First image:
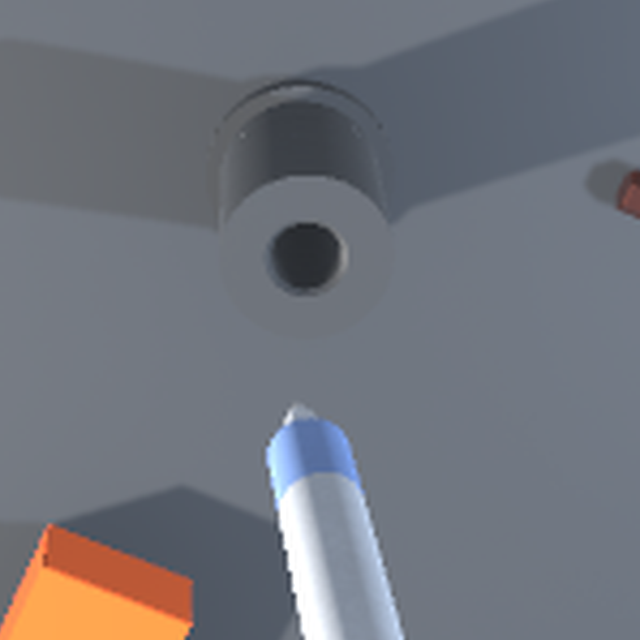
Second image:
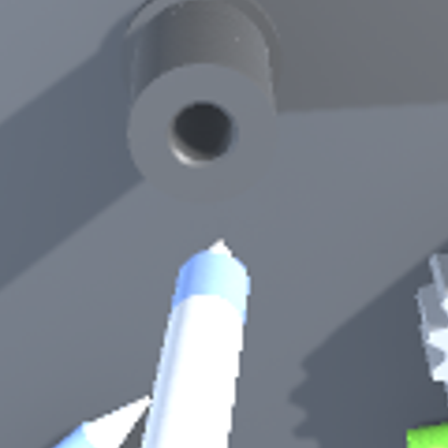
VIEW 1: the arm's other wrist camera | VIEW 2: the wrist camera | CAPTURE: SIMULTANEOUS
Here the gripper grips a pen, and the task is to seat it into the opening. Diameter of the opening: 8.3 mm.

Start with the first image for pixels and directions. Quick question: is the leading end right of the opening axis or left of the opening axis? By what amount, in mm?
Left, 2.2 mm
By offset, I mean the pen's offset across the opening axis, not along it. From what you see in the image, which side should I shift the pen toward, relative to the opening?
The right
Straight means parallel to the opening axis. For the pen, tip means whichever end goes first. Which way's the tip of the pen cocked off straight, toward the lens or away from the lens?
Toward
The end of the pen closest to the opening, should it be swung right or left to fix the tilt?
It should be swung right.
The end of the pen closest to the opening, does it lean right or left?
It leans left.
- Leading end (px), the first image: (297, 405)
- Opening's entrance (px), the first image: (306, 257)
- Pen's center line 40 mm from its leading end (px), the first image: (344, 600)
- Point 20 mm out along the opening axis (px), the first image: (311, 317)
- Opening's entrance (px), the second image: (202, 134)
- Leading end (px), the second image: (220, 244)
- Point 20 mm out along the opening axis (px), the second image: (203, 186)
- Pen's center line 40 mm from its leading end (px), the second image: (192, 399)
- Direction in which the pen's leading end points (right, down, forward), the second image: [0.14, -0.57, 0.81]
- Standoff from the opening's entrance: 42.8 mm
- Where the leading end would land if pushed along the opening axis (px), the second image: (215, 124)
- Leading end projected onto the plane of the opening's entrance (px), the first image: (288, 265)
